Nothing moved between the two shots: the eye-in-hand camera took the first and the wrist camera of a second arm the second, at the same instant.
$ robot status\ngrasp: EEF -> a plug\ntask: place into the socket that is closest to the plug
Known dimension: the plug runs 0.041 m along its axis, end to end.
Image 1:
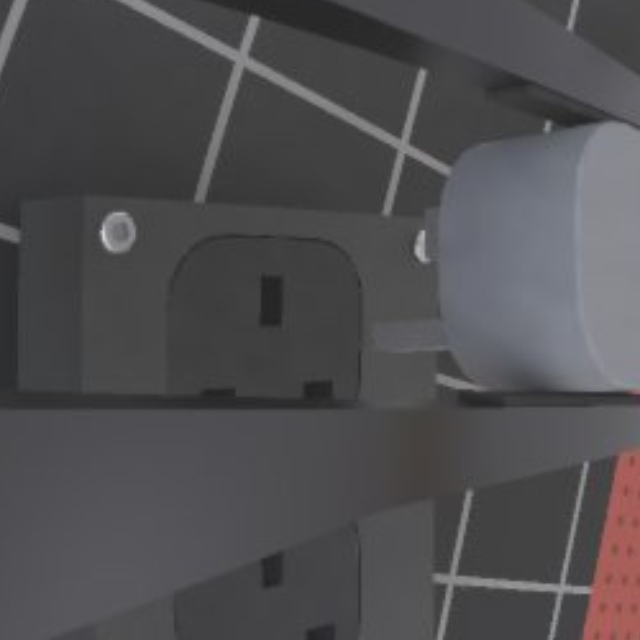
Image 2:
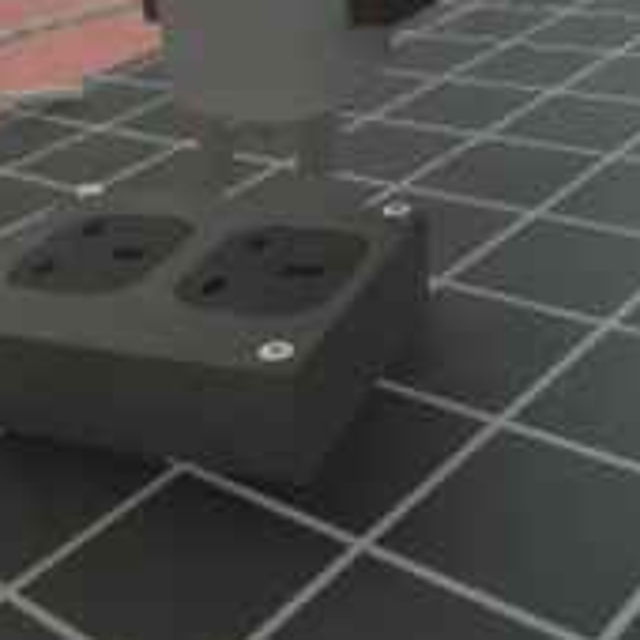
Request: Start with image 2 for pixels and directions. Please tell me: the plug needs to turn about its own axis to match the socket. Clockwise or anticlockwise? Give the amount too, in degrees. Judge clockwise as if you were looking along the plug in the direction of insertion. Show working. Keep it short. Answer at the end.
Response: Across its leading end, its midline runs from (237,153) to (338,174)
Matched to the socket, that would run from (235,155) to (339,172)
So it's rolled about 4° clockwise
Answer: Anticlockwise, 4 degrees
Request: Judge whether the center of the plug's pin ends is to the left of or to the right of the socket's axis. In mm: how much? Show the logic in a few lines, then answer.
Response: Leading end at (286,163), socket at (273,268)
Gap along the axis ≈ 29.1 mm
Pushed straight in, it lands at (302,293)
Its miss has a component of 25.8 px to the right
Scale that way ≈ 4.51 px/mm
Offset = 25.8 / 4.51 = 5.7 mm
Answer: Right, 5.7 mm
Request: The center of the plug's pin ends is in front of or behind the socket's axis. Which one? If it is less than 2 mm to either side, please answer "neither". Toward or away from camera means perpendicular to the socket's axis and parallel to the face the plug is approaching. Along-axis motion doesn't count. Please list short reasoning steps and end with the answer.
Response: Image 2: leading end at (286,163), socket at (273,268)
Image 1: leading end at (430,281), socket at (270,344)
Let g be the gap along the axis, d the offset away from image 2's camera, and s the offset to the right in image 2
s ≈ 5.7 mm
In image 2 it looks 20.2 mm out along the axis: 0.9 g + 0.43 d - 0.01 s = 20.2
In image 1 it looks 24.1 mm out along the axis: 0.6 g - 0.65 d - 0.47 s = 24.1
Solving: g = 29.3 mm, d = -14.2 mm
Answer: In front
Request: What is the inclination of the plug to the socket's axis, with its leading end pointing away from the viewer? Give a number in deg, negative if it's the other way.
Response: 7
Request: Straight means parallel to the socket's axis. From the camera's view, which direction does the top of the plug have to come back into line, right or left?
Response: Left
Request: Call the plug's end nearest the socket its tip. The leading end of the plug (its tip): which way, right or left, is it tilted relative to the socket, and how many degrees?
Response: Left, 3°
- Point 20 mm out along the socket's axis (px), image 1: (344,353)
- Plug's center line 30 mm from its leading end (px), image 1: (591,267)
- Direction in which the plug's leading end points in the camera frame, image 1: [-0.85, 0.05, 0.53]
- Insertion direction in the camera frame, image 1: [-0.80, -0.06, 0.59]
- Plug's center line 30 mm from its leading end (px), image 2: (278,13)
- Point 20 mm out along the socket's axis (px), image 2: (261,184)
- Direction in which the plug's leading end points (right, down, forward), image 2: [0.07, 0.74, 0.66]
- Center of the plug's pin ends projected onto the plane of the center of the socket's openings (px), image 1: (316,277)
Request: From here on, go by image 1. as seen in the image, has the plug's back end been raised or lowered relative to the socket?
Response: it's been raised.
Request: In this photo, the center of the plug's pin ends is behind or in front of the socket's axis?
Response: Behind
